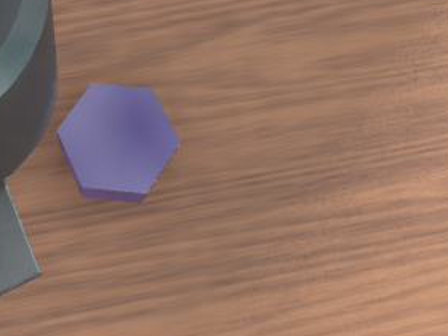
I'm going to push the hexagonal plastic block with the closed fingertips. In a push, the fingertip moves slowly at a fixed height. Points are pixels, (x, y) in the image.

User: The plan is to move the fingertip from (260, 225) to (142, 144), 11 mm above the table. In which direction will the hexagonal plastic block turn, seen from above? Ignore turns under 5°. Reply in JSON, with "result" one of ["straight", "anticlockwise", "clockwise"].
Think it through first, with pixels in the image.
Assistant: In the image, it goes mostly left.
The center of mass is at (116, 142).
The push's line passes above the center of mass.
Pushing left, above the center of mass, turns it counterclockwise.
Answer: {"result": "anticlockwise"}
